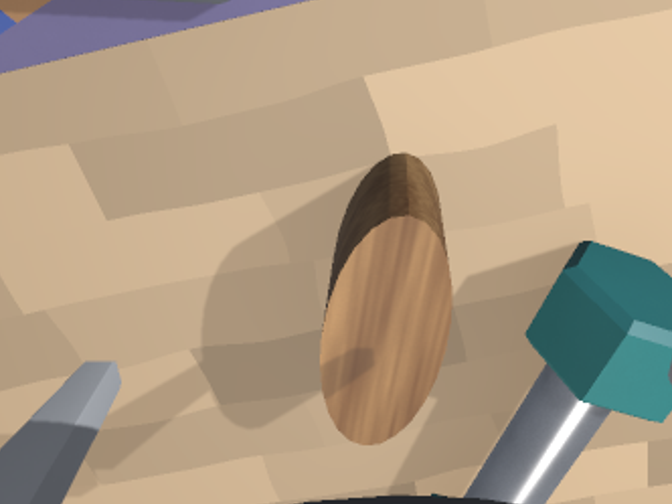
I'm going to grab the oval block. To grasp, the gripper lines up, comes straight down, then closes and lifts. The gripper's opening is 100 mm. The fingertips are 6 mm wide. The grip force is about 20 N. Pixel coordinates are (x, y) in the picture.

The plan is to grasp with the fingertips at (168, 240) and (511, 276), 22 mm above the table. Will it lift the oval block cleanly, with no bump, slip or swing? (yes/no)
yes
